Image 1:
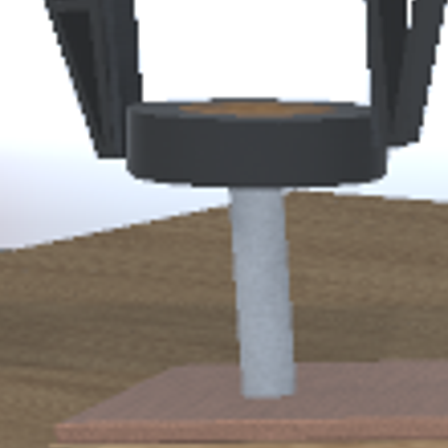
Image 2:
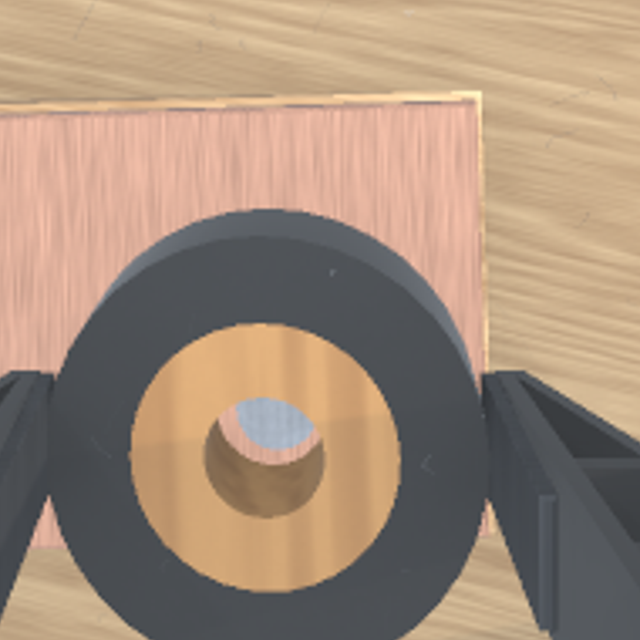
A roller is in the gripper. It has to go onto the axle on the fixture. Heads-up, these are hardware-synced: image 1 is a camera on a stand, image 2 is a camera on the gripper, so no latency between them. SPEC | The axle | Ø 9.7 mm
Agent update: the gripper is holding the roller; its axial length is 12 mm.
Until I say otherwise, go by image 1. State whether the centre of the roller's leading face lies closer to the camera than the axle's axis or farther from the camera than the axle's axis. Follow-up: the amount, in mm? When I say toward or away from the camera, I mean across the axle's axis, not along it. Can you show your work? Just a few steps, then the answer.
Image 1: leading end at [257, 175], axle at [255, 186]
Image 2: leading end at [272, 409], axle at [277, 408]
Let g be the gap along the axis, d the offset away from image 1's camera, and s the offset to the right in image 1
s ≈ 0.4 mm
In image 1 it looks 1.8 mm out along the axis: 1.0 g + 0.1 d = 1.8
In image 2 it looks 0.1 mm out along the axis: 0.37 g + 0.88 d + 0.3 s = 0.1
Solving: g = 1.9 mm, d = -0.8 mm
So: 0.8 mm closer
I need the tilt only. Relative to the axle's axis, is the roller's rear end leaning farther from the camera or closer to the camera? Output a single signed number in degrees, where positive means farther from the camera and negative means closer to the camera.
0
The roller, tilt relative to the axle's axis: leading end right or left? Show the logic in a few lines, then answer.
Leading end at [257, 175]
10 mm back along its center line: [257, 120]
If it were straight, that would be at [253, 120]
The difference has a component of 4.3 px right
At about 5.55 px/mm, that's 4.3 / 5.55 = 0.8 mm
Its rear end leans asin(0.8 / 10) = 5° that way, so its leading end points left
So: left
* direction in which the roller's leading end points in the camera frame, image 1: [-0.01, 0.98, 0.21]
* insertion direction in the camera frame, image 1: [0.07, 0.98, 0.21]
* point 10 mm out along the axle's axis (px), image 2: [278, 445]
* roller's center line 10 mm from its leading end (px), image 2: [265, 449]
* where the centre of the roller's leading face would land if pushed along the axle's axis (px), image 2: [272, 402]
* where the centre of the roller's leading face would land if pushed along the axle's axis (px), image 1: [257, 186]
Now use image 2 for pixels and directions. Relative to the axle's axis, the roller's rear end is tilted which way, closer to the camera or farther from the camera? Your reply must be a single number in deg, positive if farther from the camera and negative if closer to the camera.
1
